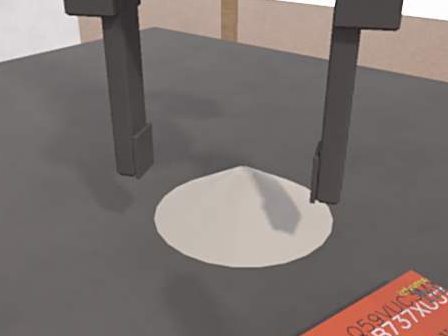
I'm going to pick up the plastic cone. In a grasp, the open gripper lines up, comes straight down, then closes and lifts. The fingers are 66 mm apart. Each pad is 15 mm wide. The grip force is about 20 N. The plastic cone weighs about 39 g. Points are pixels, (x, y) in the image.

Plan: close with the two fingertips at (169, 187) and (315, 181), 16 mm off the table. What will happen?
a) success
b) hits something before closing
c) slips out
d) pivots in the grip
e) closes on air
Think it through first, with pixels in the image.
Way in: clear.
The fingers overlap it by 6 mm from their tips.
They meet a corner or a slope.
That's too steep for friction to hold.
Answer: c
